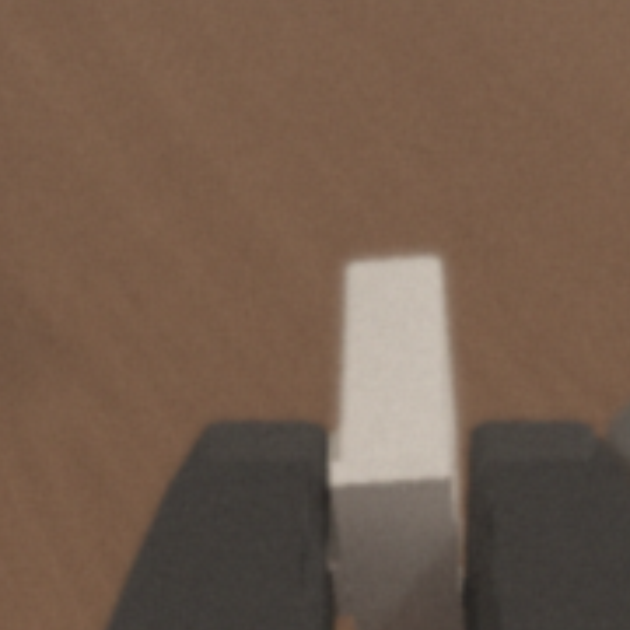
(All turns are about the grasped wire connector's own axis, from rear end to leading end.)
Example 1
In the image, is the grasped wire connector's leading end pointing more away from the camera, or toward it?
Away
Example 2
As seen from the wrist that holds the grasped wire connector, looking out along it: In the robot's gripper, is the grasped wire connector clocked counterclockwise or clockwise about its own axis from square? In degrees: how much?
5.4° counterclockwise
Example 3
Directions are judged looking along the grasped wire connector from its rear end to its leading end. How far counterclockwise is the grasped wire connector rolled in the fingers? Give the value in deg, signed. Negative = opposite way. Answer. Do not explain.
5.4
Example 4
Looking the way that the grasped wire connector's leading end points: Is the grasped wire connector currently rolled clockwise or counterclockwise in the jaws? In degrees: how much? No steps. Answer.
5.4° counterclockwise
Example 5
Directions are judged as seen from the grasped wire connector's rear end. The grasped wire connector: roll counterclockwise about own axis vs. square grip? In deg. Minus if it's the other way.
5.4
